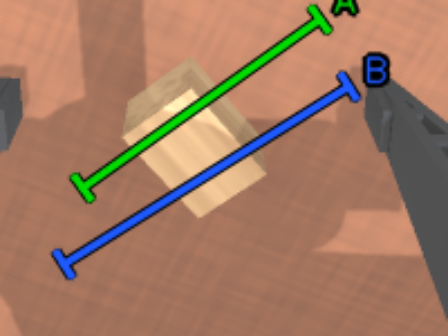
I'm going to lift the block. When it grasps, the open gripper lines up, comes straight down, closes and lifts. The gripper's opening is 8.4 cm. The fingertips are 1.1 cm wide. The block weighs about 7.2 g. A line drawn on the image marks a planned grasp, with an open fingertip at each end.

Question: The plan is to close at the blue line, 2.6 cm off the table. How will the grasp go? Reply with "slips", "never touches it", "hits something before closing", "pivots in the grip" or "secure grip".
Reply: never touches it
